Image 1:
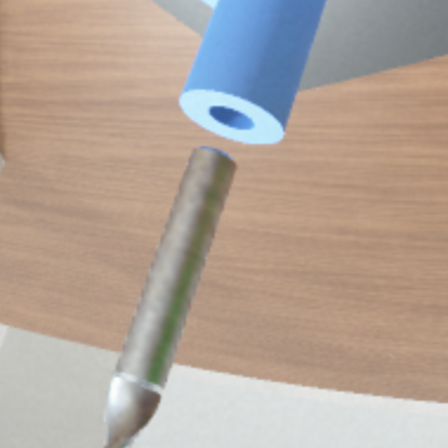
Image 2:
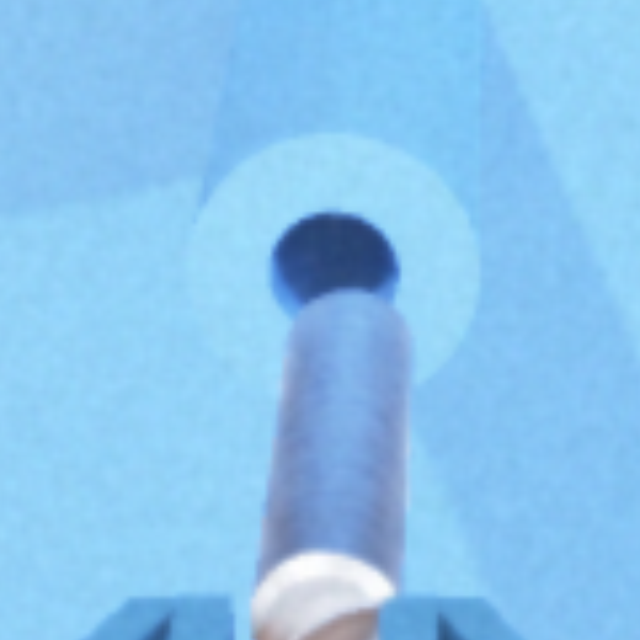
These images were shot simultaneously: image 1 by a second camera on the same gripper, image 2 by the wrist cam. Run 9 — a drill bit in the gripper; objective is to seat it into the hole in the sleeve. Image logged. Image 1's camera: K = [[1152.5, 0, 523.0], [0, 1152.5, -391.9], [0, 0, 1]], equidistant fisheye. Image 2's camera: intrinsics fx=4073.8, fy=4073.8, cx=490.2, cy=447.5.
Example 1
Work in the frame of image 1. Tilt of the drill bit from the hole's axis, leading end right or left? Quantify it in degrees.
0°

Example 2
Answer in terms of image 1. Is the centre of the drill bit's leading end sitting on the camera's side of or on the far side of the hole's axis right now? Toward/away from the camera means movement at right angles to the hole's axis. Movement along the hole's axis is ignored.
camera's side
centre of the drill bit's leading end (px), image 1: (215, 155)
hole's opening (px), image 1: (231, 118)
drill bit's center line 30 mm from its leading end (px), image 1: (133, 396)
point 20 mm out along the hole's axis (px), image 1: (178, 269)
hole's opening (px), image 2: (333, 273)
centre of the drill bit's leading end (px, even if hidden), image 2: (350, 346)
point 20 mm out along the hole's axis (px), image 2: (315, 445)
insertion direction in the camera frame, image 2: [0.00, -0.38, 0.93]
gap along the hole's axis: 5.8 mm
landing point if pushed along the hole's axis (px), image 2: (354, 299)
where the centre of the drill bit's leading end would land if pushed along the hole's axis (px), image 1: (230, 112)

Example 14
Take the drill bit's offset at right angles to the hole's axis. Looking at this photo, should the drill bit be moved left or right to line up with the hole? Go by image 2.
It should be moved left.

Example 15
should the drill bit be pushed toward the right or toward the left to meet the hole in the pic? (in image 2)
toward the left
